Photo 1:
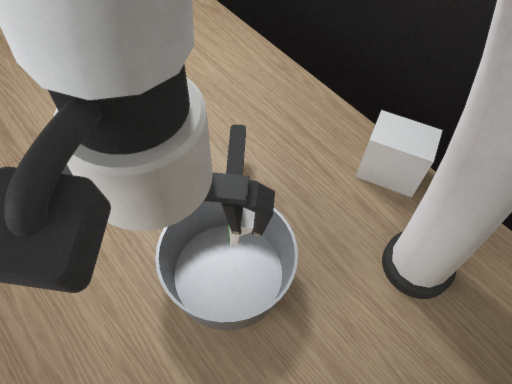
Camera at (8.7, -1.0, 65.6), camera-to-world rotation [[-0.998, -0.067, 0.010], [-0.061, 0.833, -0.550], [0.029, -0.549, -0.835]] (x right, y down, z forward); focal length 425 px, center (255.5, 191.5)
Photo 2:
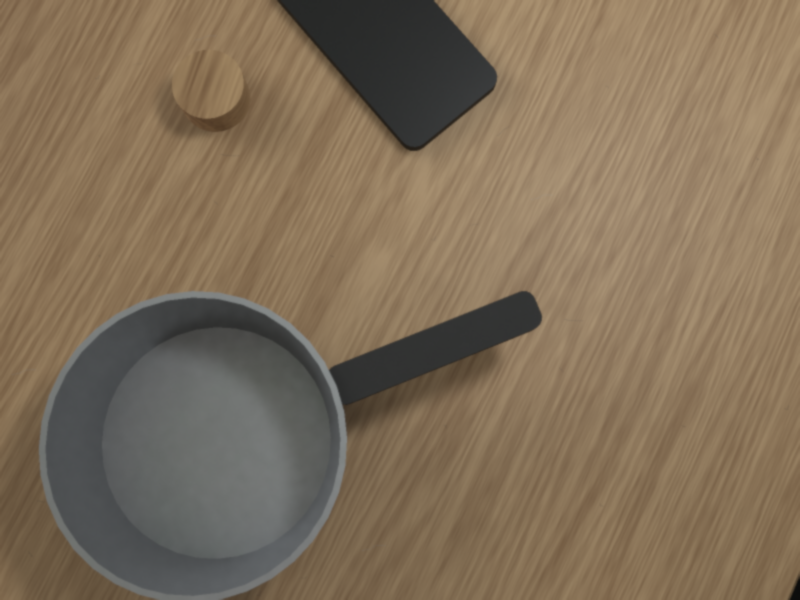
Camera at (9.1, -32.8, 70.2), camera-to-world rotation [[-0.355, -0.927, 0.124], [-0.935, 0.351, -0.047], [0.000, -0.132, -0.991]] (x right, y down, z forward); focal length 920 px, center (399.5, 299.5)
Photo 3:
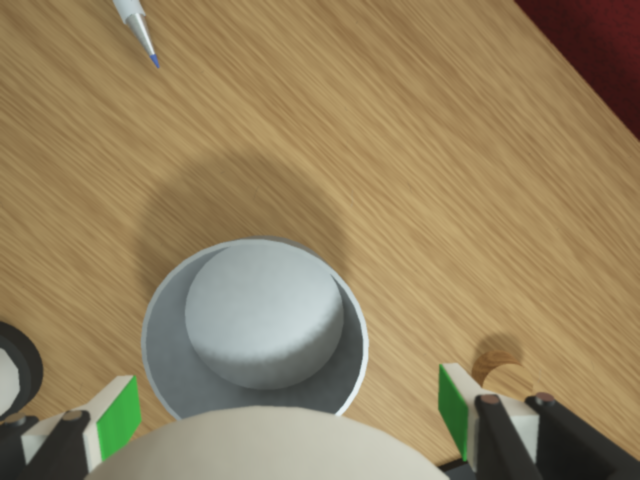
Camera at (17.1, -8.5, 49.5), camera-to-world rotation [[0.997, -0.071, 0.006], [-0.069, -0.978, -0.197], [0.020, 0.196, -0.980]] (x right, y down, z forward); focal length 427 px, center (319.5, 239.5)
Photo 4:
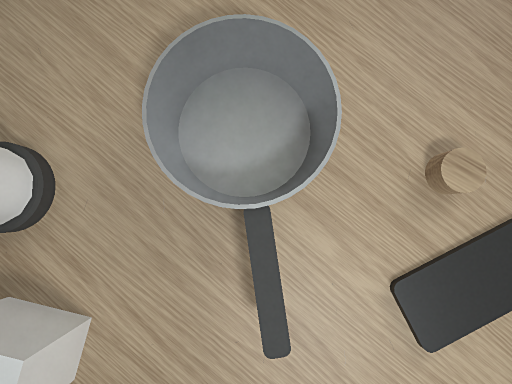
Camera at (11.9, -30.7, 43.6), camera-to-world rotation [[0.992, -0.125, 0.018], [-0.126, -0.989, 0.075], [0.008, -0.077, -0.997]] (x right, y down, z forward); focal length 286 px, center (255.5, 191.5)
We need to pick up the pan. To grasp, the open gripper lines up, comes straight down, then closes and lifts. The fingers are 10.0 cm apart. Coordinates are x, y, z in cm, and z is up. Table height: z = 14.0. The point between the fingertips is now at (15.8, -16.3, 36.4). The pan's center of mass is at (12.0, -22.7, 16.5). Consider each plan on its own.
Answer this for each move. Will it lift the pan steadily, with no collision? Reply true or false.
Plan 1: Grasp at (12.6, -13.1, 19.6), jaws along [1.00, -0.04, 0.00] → false
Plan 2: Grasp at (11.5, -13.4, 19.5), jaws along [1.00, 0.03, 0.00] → false
